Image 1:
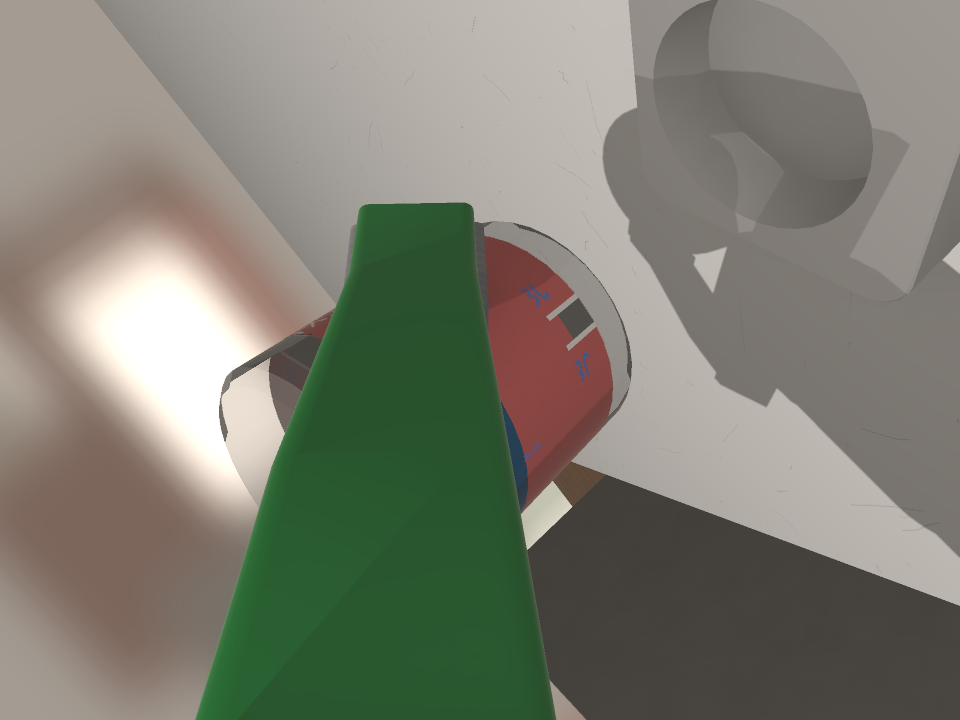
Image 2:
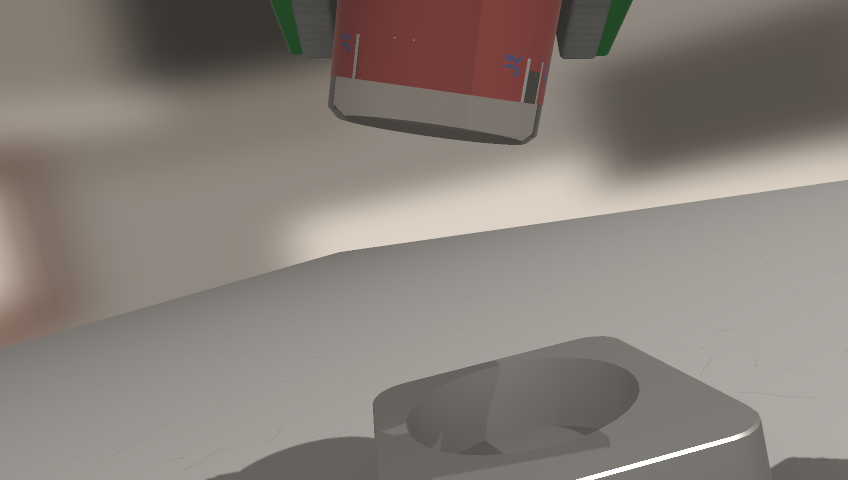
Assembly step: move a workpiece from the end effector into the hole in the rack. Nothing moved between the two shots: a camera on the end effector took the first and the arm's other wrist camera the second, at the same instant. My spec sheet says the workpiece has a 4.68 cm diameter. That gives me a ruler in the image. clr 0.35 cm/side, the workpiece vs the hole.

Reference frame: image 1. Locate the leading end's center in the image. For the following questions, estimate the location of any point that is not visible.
[532, 328]
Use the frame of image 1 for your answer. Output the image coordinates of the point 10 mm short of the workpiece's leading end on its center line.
[501, 352]
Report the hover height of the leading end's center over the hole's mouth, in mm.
65.1 mm
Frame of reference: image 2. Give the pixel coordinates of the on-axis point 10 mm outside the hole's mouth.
[509, 357]
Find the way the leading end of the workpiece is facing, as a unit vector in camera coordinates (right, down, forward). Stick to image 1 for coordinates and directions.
[0.63, -0.50, 0.60]
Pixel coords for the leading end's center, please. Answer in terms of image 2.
[431, 129]
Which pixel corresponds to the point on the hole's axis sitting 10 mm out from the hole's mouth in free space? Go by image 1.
[719, 150]
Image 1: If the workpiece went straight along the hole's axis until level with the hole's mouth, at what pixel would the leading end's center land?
[744, 146]
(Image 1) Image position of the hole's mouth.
[750, 123]
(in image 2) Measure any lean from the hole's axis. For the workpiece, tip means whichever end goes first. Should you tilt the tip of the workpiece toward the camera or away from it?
toward
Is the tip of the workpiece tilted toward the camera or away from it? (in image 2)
away
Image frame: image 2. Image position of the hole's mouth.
[518, 398]
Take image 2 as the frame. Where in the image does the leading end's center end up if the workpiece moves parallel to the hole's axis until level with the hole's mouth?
[491, 403]
